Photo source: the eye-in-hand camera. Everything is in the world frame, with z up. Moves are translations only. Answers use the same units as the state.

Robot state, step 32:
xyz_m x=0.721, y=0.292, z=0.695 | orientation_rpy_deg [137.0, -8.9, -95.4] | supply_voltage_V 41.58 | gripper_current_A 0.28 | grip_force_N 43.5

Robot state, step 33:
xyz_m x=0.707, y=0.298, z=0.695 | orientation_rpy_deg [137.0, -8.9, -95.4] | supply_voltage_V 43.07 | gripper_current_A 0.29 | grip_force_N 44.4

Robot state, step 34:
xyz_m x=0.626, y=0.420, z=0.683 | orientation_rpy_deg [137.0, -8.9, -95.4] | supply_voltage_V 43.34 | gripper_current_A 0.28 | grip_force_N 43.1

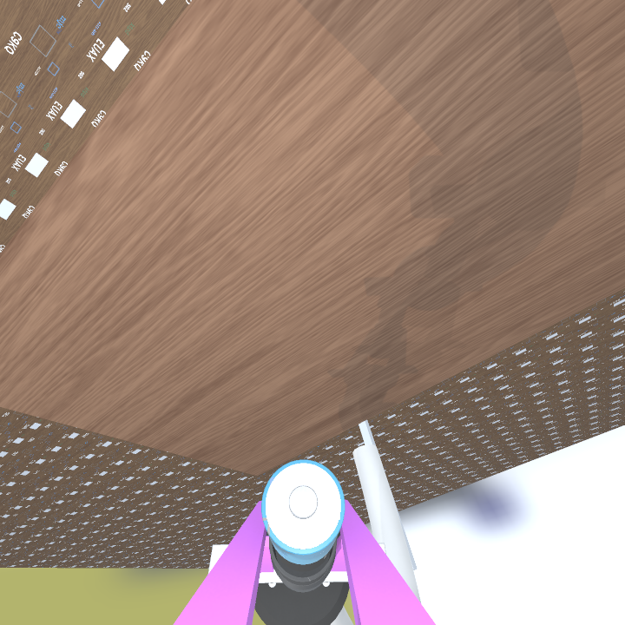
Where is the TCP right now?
x=0.626, y=0.420, z=0.683
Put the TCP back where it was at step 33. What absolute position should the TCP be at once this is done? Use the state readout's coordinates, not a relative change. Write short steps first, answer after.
Now at x=0.626, y=0.420, z=0.683
Move by x=0.081, y=-0.122, z=0.012
x: 0.626 + 0.081 = 0.707
y: 0.420 - 0.122 = 0.298
z: 0.683 + 0.012 = 0.695
Answer: x=0.707, y=0.298, z=0.695
